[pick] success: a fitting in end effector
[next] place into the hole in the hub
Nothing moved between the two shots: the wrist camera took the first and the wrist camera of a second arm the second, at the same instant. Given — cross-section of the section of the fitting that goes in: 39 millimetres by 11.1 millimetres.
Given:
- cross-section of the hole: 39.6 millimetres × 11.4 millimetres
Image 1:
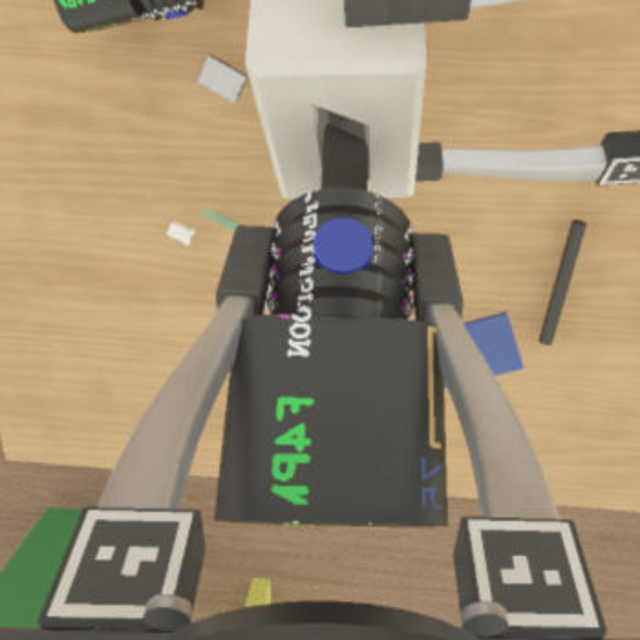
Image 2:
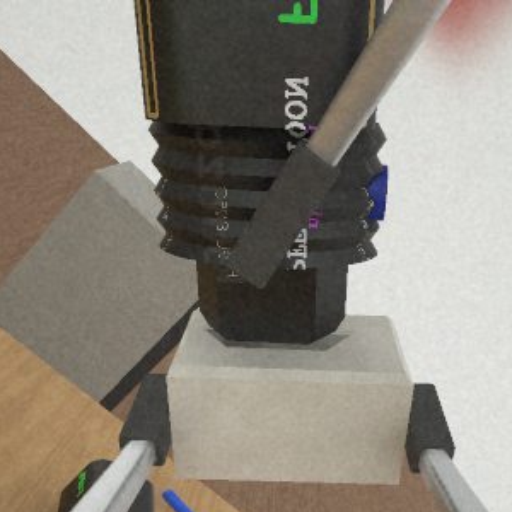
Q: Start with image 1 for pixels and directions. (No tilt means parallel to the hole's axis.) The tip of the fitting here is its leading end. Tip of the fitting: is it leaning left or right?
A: Right.
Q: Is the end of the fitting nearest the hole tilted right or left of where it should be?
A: right
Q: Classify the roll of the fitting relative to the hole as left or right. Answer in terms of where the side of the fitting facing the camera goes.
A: Right
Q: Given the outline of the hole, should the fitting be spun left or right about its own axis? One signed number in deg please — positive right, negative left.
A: -4
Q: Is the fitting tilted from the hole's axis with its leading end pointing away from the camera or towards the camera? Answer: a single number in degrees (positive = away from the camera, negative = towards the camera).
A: -1
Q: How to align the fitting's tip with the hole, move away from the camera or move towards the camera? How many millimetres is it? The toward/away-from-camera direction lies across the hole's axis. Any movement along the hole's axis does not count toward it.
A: Towards, 2 mm
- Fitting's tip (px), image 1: (345, 161)
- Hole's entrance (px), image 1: (344, 154)
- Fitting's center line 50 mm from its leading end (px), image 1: (338, 342)
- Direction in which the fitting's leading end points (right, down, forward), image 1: [0.02, -0.92, 0.40]
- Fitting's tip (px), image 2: (269, 335)
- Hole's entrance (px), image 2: (277, 337)
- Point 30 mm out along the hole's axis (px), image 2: (279, 222)
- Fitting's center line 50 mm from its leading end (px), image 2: (268, 124)
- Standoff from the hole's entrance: 1 mm
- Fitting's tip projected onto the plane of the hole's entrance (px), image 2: (269, 338)
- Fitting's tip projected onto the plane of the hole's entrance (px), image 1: (345, 158)
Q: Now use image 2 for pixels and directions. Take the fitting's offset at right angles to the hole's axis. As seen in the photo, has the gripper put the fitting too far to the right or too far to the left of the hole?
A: It has put it too far to the left.
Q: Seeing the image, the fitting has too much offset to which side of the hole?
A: The left
